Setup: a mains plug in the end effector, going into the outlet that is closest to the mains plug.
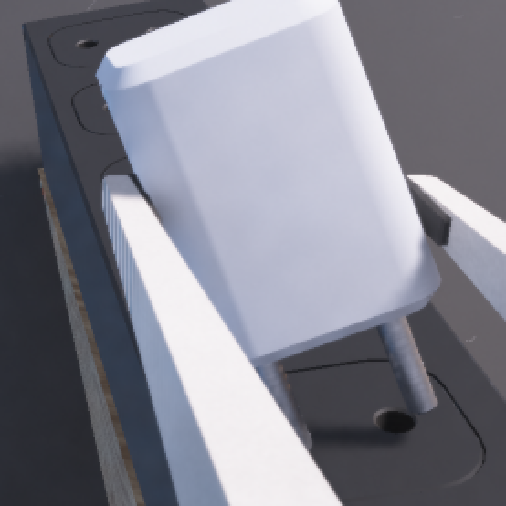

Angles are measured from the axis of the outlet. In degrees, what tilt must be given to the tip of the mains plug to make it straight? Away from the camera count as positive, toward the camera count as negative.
+10°
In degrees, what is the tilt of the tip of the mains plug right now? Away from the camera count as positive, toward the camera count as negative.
-10°
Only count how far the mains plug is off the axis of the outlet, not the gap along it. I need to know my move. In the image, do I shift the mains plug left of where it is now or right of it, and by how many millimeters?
Left of it, 4 mm
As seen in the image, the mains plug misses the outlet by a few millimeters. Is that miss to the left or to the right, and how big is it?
To the right, 4 mm
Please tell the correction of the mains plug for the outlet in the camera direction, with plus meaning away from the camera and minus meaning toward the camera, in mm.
+3 mm
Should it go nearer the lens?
No
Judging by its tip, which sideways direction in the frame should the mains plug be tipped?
Left
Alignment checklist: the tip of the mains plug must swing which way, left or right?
left
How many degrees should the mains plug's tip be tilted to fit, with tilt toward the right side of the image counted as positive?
-16°
